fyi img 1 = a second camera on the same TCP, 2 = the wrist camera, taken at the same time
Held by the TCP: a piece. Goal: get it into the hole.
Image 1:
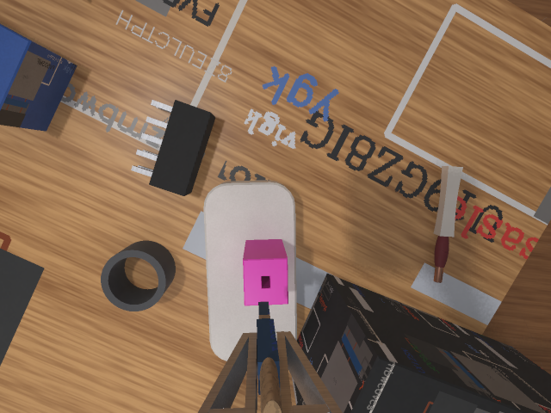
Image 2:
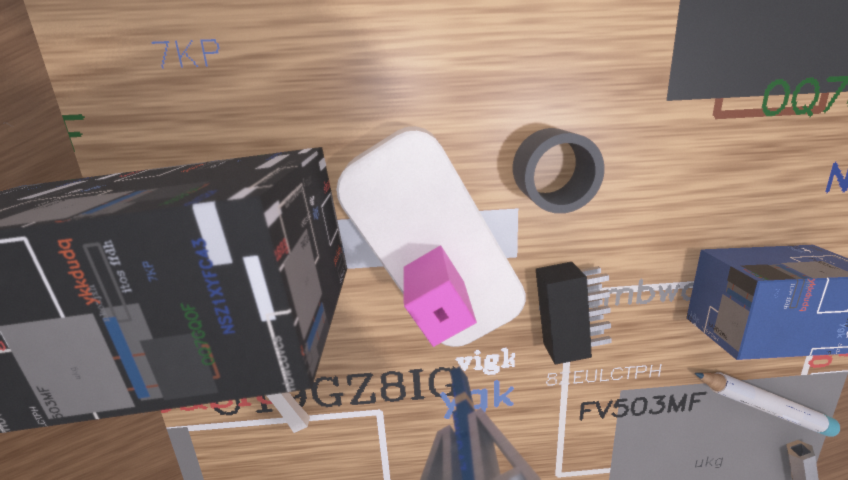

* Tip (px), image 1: x=263, y=308
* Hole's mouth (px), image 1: x=265, y=282
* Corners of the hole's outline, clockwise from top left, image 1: x=261, y=276, x=270, y=276, x=270, y=288, x=261, y=288
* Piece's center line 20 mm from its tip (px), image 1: x=265, y=339
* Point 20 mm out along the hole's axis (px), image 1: x=267, y=303
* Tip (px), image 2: x=458, y=373
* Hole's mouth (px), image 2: x=441, y=315
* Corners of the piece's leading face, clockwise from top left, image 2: x=449, y=370, x=459, y=365, x=467, y=376, x=457, y=381
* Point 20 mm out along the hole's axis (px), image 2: x=446, y=349
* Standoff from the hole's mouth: 29.4 mm
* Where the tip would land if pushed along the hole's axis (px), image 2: x=448, y=318
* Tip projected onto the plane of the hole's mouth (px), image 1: x=262, y=276
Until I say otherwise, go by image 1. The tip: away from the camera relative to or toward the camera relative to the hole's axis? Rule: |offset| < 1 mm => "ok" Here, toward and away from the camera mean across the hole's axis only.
Toward
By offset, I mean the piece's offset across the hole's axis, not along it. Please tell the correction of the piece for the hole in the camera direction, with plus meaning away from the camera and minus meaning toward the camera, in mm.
+2.4 mm
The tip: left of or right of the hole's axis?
Left
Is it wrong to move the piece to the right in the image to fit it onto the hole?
No
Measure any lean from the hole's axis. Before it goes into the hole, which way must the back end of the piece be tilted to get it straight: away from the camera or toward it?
The back end must be tilted 2° away from the camera.
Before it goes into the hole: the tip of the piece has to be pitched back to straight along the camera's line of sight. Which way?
Toward the lens
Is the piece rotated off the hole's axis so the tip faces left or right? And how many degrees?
1° left
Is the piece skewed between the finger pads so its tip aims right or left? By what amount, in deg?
2° left
